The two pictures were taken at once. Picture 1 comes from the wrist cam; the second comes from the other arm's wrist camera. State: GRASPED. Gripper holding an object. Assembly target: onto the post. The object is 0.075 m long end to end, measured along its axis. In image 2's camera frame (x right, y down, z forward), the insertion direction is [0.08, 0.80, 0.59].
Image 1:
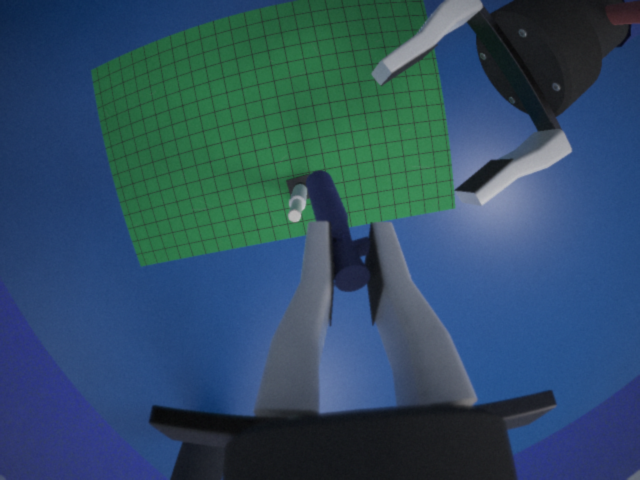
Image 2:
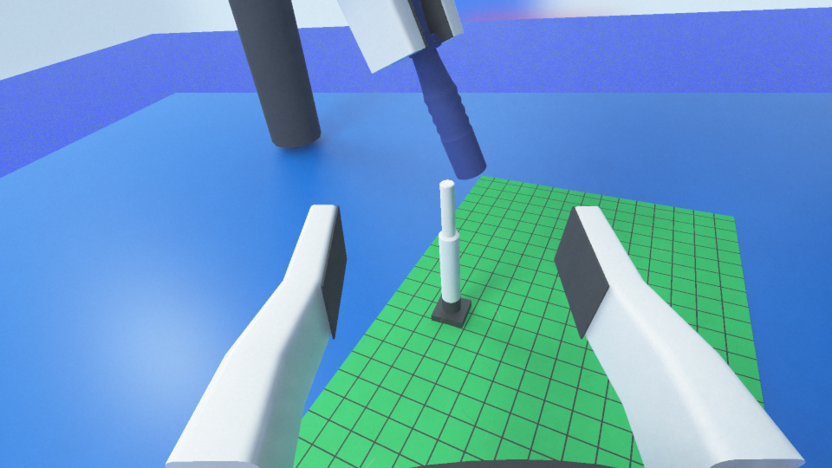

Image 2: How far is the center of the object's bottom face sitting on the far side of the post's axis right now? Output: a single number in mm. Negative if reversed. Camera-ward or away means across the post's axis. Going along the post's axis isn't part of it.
-26

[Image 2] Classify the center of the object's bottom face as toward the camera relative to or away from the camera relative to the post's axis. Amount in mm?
26 mm toward

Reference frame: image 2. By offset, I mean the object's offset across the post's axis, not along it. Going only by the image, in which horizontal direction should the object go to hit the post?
Leftward

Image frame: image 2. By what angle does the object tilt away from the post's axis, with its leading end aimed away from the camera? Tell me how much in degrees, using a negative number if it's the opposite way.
-3

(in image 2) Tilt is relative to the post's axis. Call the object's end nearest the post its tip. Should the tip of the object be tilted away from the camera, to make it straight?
Yes

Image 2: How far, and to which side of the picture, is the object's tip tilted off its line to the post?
20° to the right
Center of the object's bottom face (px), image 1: [319, 182]
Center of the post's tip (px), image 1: [294, 216]
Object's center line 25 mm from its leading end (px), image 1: [327, 206]
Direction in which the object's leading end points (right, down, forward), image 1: [-0.16, -0.61, 0.78]
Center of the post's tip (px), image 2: [447, 183]
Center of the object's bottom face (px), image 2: [471, 171]
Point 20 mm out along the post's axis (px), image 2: [445, 148]
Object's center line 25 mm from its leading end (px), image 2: [451, 121]
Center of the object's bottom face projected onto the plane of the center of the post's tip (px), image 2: [471, 209]
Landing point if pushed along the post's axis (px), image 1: [318, 176]
